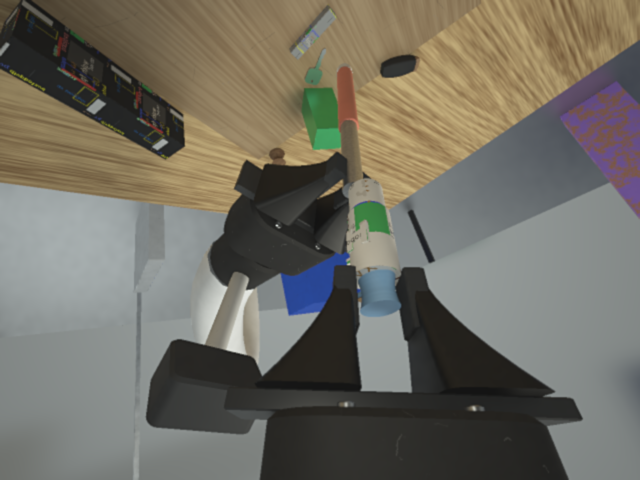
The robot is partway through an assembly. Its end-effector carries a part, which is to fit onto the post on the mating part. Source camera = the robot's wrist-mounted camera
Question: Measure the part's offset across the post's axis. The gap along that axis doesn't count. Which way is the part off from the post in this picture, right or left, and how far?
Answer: Right, 7 mm
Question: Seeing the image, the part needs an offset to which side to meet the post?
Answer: The left
